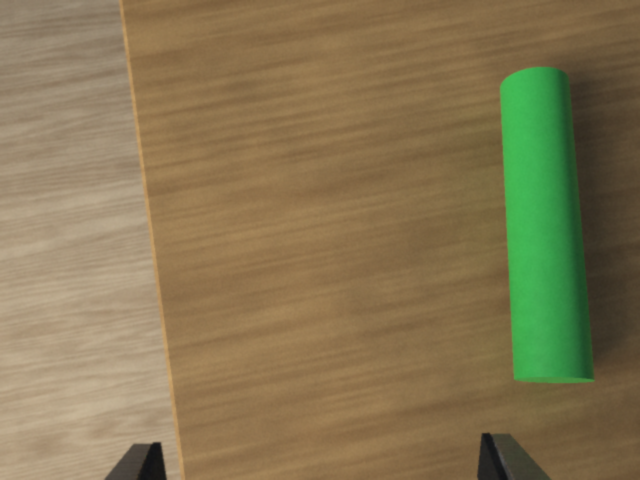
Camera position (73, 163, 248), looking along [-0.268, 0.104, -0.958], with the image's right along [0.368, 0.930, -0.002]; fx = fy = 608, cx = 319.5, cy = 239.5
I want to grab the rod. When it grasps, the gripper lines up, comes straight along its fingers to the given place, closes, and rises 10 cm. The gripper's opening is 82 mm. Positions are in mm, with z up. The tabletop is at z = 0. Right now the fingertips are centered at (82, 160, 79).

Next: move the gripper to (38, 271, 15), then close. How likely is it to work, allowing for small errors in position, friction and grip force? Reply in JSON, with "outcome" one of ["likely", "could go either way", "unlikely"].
{"outcome": "likely"}
